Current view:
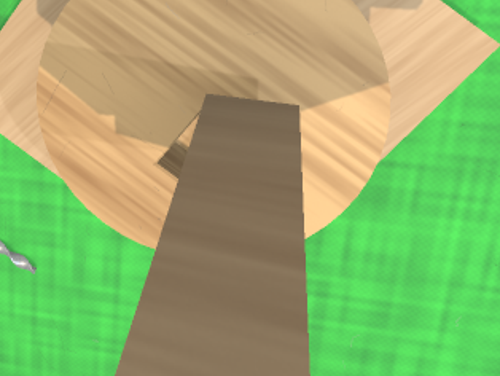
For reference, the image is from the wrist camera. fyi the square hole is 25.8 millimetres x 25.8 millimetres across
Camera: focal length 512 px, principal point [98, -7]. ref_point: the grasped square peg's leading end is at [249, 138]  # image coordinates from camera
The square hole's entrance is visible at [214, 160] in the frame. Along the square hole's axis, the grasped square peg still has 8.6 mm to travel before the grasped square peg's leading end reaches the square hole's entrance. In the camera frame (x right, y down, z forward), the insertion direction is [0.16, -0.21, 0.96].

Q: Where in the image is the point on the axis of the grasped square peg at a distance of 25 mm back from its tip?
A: [242, 192]
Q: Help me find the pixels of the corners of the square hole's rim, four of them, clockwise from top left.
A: [206, 106], [274, 156], [221, 212], [156, 164]
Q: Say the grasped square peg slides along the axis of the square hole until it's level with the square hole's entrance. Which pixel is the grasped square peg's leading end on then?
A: [245, 125]
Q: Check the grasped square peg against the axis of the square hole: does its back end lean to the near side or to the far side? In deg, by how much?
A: 2° to the far side
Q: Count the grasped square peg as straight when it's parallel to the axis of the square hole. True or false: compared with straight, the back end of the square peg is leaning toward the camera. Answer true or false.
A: false
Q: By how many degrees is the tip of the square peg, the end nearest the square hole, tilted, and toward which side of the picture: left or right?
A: 11° to the right
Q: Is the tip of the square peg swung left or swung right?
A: It's swung right.
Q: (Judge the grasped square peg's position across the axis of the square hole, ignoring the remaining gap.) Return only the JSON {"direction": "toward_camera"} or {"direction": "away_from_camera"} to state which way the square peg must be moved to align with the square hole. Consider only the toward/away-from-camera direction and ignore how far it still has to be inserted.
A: {"direction": "away_from_camera"}
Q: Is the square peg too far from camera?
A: No
